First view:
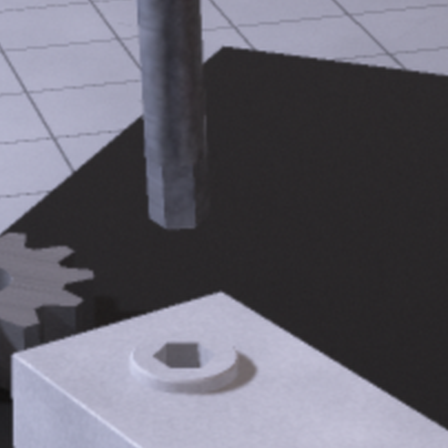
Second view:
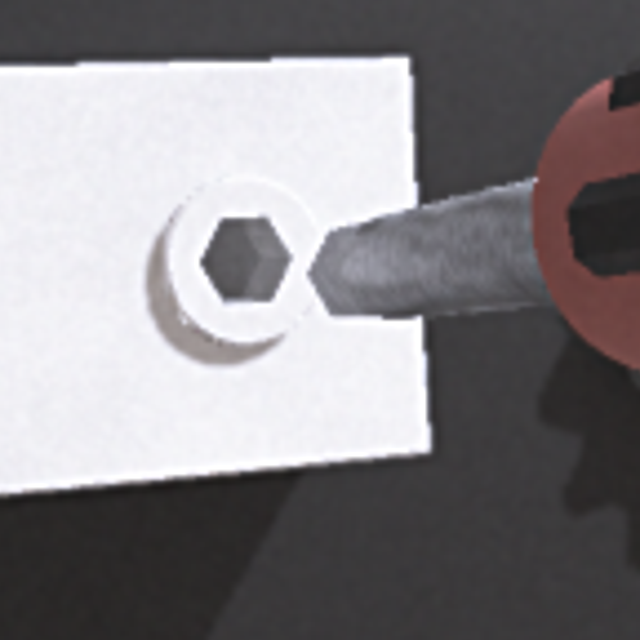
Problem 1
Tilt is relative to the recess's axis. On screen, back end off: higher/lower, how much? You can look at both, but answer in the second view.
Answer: Higher, 4°
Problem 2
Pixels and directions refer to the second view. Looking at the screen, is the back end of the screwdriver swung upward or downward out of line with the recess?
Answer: upward
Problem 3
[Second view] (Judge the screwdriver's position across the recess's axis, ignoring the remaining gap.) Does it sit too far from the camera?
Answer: Yes.
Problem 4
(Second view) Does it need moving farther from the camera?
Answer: No.
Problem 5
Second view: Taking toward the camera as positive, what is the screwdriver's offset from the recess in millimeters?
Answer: -3.2 mm
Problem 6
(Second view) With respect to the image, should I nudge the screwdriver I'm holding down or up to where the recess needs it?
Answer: up
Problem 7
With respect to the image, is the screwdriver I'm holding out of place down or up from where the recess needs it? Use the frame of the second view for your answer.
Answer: down
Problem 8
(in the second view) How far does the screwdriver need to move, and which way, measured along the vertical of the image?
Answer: 0.7 mm toward the top
